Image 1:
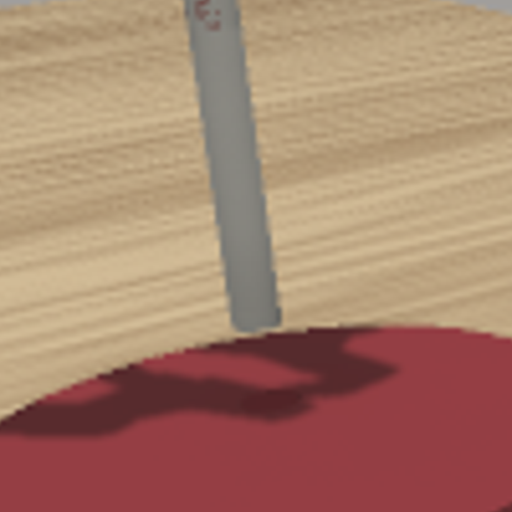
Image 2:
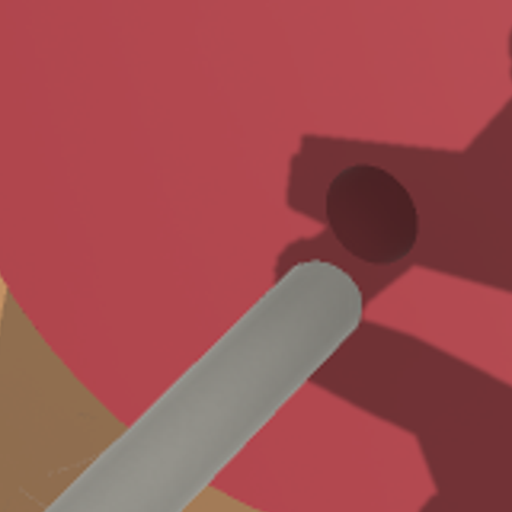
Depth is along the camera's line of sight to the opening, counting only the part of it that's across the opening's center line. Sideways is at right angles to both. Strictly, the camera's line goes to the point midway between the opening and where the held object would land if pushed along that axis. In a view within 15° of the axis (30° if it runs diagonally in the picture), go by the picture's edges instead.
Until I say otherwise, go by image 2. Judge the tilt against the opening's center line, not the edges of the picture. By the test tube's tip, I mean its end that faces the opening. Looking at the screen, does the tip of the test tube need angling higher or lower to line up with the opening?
Lower
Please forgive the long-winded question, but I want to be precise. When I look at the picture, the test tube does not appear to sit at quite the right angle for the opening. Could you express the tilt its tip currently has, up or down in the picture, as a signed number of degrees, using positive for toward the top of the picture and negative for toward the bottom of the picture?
+8°
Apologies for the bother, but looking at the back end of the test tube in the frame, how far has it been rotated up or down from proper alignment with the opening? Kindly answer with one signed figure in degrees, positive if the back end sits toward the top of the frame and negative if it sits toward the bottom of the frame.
-8°
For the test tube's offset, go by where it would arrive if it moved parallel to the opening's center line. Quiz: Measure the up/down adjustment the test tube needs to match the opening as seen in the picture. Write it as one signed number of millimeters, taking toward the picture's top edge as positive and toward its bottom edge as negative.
+4.3 mm
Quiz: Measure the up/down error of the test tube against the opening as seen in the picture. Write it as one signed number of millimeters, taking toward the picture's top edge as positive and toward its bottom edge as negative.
-4.3 mm
